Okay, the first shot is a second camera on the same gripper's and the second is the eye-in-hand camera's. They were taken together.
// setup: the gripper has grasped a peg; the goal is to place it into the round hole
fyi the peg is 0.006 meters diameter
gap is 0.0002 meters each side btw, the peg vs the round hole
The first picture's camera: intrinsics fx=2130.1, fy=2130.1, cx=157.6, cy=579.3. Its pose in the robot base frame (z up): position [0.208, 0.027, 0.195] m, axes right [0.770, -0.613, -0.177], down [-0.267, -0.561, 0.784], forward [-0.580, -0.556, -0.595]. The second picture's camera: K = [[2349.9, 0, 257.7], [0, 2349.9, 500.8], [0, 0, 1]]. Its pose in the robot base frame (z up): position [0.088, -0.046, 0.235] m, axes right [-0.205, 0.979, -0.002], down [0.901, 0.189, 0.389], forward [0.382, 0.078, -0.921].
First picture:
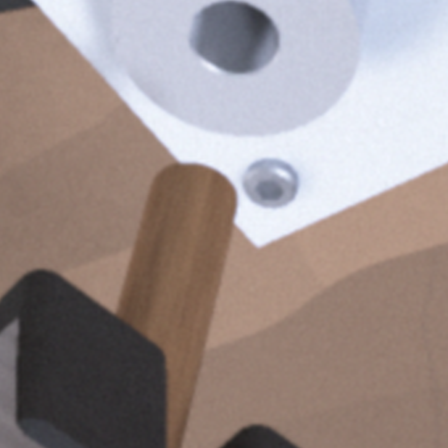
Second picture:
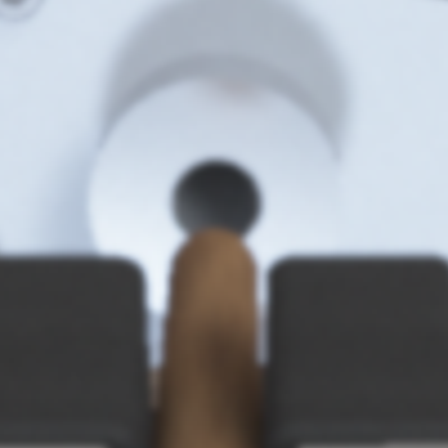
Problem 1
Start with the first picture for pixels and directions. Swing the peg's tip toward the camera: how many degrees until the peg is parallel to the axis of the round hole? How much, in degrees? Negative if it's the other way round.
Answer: 0
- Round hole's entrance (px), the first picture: (234, 39)
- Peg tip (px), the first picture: (194, 196)
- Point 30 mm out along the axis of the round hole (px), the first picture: (161, 338)
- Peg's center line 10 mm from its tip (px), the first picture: (167, 301)
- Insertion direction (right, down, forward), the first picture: [0.18, -0.78, 0.60]
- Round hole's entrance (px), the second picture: (216, 203)
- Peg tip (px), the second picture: (213, 274)
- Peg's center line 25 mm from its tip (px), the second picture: (208, 411)
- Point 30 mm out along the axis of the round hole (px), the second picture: (207, 341)
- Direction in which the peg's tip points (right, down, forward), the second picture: [-0.01, -0.39, 0.92]
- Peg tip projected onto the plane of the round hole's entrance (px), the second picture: (218, 203)
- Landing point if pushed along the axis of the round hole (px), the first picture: (233, 38)
